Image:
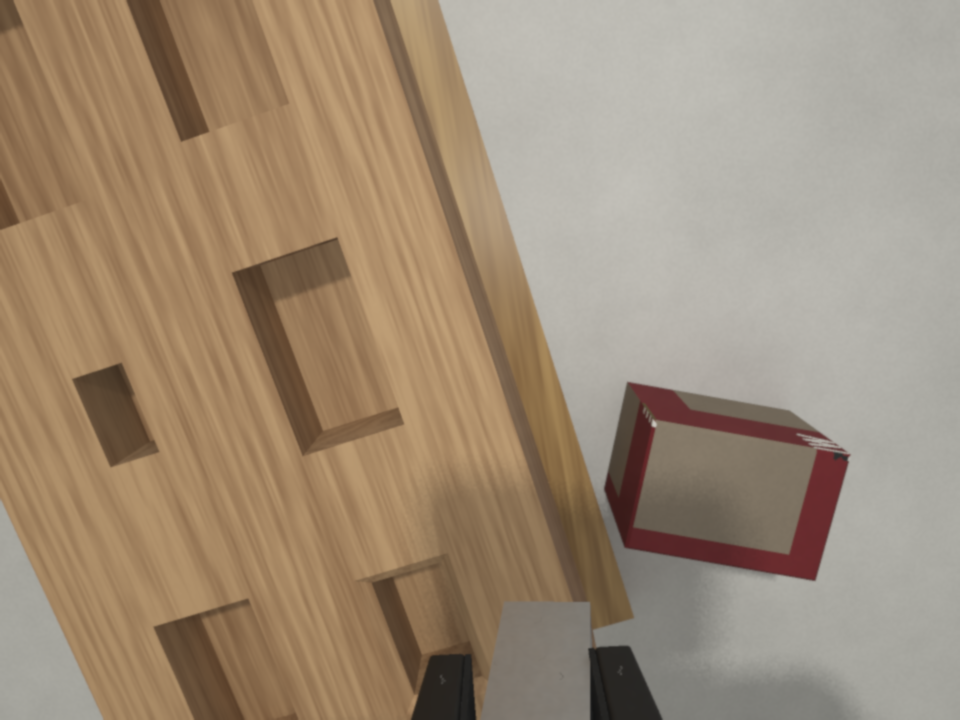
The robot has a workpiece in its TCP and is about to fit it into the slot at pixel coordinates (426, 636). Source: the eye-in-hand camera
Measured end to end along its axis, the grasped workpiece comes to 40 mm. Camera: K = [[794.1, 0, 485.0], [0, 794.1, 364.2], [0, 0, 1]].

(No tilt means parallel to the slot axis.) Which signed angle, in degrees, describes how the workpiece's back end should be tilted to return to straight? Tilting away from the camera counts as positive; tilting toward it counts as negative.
-2.4°

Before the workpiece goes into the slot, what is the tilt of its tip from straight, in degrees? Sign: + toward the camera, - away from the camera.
+2.4°

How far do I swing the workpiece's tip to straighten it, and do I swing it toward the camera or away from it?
2.4°, away from the camera

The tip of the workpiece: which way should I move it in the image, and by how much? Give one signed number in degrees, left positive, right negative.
5.9°

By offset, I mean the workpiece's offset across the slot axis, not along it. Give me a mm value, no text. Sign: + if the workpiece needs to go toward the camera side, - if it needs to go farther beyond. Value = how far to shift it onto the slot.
-11

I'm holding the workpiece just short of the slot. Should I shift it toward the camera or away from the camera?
I should shift it away from the camera.

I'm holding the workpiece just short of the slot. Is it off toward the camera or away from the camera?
It's off toward the camera.

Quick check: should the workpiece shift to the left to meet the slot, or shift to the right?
It should shift to the left.

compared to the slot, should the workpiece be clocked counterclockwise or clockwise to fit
counterclockwise
